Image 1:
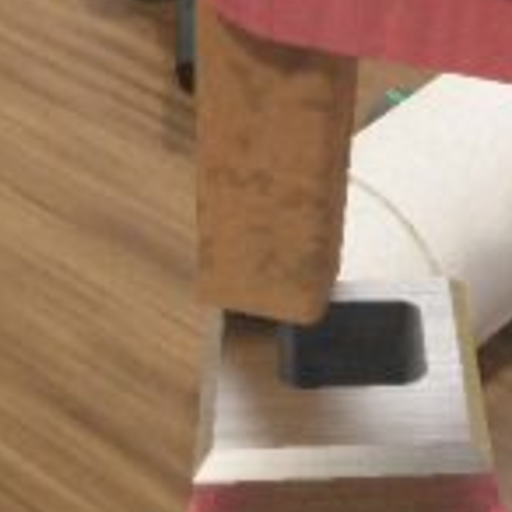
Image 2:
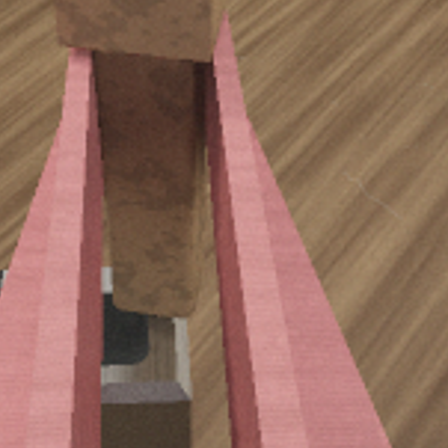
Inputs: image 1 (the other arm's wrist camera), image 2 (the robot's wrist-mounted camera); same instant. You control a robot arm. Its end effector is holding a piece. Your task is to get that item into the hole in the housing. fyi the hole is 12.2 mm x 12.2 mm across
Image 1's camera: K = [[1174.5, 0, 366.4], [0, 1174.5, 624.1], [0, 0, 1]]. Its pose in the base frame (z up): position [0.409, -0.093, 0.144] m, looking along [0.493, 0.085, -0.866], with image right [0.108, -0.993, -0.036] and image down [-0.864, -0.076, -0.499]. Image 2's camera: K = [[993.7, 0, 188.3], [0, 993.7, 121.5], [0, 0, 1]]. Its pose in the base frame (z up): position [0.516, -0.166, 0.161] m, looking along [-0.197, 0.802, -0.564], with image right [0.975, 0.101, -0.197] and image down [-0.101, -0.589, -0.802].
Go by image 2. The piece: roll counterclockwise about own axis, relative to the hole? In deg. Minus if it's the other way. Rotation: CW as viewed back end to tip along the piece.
-13

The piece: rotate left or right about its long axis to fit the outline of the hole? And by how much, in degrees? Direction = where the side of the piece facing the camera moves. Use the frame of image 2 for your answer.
right, 13 degrees

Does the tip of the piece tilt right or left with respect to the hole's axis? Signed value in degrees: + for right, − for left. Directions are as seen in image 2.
1

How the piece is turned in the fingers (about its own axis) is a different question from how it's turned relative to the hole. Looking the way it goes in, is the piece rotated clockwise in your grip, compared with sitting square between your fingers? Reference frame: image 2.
Yes

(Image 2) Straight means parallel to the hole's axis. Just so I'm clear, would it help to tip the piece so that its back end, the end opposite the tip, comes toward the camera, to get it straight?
No

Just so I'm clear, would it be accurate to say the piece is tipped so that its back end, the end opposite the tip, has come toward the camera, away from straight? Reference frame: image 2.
Yes

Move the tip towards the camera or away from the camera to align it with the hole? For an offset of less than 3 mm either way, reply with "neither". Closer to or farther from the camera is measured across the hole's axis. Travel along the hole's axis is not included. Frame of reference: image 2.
towards

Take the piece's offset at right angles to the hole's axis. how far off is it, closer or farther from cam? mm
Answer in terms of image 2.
farther, 6.5 mm
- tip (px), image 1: (271, 280)
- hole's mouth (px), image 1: (351, 342)
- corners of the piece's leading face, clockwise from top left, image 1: (227, 237), (344, 259), (318, 327), (193, 302)
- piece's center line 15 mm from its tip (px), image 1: (278, 110)
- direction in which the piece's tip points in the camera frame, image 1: [-0.10, 0.65, 0.75]
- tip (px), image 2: (160, 281)
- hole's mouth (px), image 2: (100, 328)
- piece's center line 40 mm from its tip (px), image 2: (151, 42)
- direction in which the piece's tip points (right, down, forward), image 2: [0.00, 0.74, 0.68]
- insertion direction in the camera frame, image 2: [-0.01, 0.81, 0.59]
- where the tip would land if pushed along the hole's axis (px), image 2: (160, 287)
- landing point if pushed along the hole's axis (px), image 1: (272, 292)

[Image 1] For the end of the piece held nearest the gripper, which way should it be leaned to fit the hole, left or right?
left

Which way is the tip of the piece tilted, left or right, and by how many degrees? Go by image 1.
Left, 6 degrees

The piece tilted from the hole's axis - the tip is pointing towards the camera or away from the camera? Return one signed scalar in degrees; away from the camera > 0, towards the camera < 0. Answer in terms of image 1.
1

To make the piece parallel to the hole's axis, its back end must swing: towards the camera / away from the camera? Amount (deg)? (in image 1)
away, 1 degree
